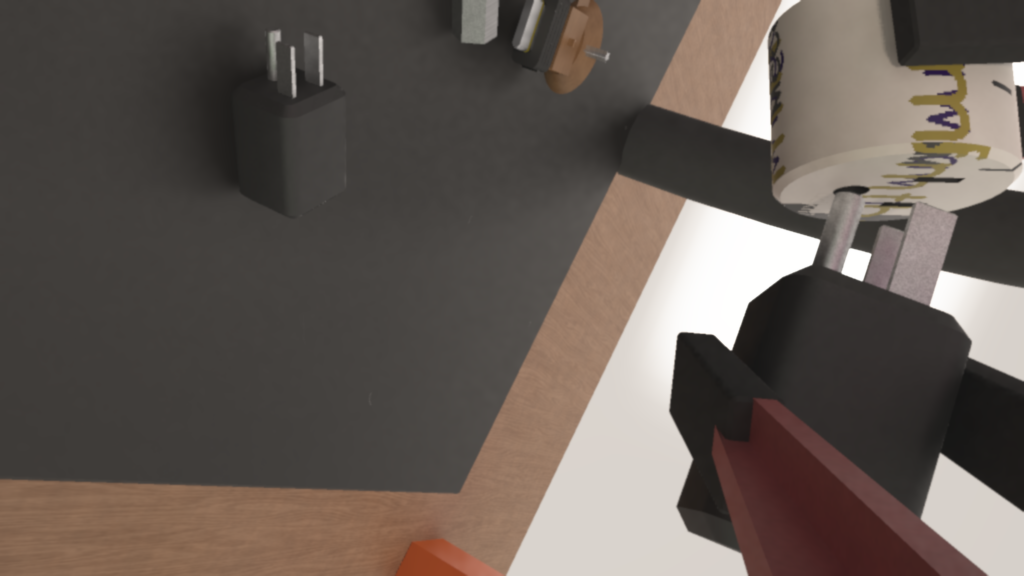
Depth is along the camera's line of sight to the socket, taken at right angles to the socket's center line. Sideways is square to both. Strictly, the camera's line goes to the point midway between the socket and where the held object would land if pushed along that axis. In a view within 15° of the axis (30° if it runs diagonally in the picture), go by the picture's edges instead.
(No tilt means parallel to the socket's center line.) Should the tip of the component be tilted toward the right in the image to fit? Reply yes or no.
no
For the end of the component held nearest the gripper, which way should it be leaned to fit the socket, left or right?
right
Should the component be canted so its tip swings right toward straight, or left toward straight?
Left
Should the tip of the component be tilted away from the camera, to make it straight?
No
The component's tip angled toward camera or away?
away
